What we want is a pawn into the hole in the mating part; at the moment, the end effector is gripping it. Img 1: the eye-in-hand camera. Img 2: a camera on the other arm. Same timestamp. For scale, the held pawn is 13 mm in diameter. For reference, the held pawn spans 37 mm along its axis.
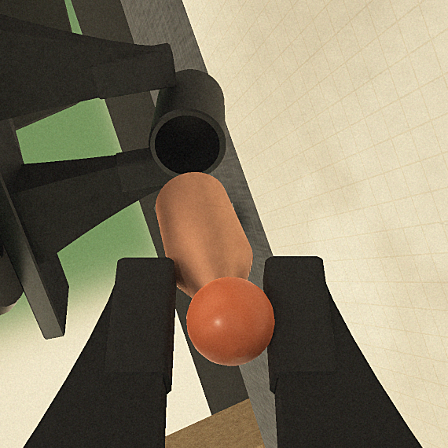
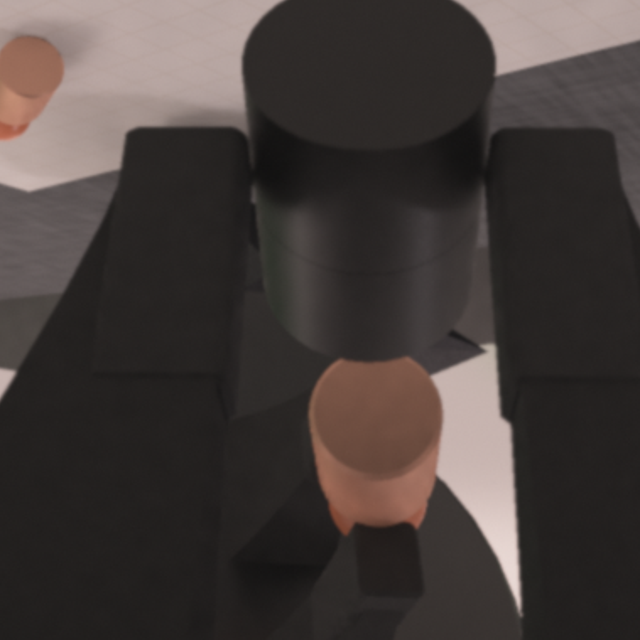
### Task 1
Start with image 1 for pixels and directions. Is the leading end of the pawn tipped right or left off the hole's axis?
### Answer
left
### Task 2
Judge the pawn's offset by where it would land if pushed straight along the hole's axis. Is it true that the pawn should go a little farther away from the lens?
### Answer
Yes
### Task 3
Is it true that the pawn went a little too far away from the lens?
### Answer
No
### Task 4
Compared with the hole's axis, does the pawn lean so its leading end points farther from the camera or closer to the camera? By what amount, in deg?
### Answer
3.1° farther
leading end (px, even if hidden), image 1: [191, 203]
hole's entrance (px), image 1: [187, 146]
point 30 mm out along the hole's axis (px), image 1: [180, 226]
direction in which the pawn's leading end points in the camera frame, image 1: [-0.18, -0.57, 0.80]
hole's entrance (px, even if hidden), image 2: [368, 275]
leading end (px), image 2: [376, 411]
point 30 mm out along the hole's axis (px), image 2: [367, 457]
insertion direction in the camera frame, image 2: [-0.02, -0.71, -0.70]
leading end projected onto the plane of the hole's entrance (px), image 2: [377, 257]
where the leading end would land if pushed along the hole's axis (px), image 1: [195, 142]
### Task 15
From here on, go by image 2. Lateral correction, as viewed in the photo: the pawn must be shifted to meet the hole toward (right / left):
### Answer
Left
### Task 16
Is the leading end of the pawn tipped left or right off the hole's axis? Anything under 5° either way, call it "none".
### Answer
none
